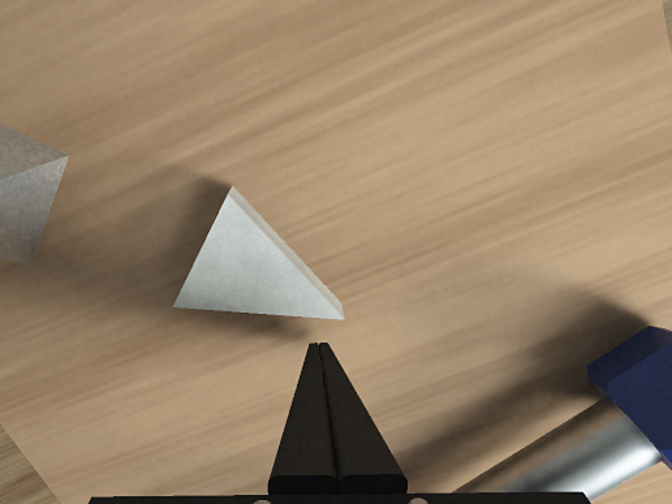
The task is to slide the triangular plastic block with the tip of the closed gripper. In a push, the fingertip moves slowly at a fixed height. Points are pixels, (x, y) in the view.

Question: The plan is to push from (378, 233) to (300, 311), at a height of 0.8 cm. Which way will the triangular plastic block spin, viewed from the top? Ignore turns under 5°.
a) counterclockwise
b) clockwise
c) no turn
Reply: b
